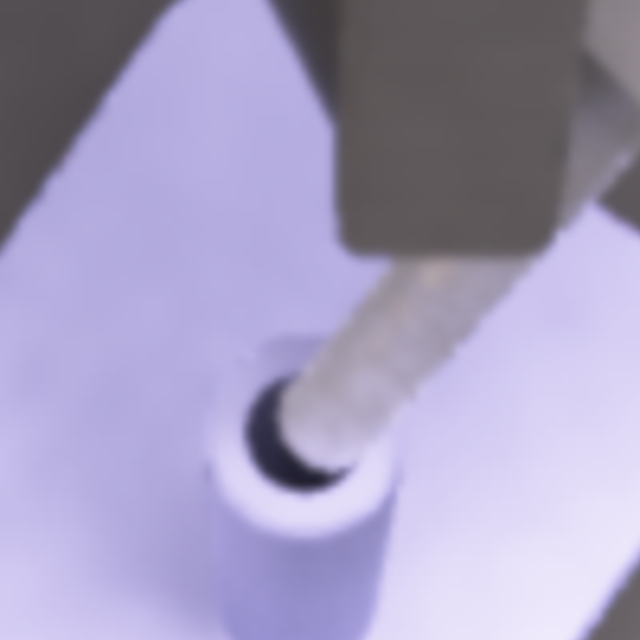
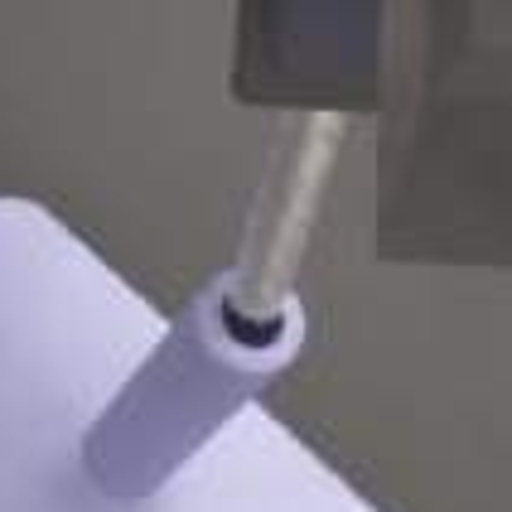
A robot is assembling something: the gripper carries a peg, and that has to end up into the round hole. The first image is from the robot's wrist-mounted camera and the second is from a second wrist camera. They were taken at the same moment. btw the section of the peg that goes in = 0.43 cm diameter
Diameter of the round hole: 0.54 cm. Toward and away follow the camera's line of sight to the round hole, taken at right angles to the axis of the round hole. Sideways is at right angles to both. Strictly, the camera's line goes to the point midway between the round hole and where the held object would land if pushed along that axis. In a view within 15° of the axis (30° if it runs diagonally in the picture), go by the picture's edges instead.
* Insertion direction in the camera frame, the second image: [-0.28, 0.25, 0.93]
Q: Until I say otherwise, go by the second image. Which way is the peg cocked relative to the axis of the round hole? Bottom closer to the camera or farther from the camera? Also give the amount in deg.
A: 11 degrees closer
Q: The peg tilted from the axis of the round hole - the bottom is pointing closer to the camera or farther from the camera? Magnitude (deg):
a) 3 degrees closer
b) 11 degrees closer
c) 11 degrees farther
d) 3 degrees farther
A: b
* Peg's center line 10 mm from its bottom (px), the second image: (284, 209)
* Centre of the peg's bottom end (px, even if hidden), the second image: (255, 304)
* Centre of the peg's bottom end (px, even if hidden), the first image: (322, 426)
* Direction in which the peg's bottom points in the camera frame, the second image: [-0.15, 0.56, 0.82]
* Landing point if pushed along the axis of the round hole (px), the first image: (322, 430)
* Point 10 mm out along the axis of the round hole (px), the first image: (307, 370)
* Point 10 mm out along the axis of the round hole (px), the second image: (302, 263)
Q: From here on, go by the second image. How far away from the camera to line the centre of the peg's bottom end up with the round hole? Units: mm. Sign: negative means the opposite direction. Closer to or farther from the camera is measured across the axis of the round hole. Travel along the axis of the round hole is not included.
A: -0.6
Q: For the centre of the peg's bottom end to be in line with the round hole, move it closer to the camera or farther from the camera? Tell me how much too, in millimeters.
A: 0.6 mm closer
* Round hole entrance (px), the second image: (252, 317)
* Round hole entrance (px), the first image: (304, 433)
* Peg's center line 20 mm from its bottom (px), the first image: (498, 220)
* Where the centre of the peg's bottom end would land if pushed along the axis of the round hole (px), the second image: (251, 307)
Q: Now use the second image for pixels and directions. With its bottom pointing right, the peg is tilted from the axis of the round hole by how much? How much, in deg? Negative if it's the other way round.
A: +17
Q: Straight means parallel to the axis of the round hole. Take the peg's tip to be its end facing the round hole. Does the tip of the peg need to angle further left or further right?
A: Further left
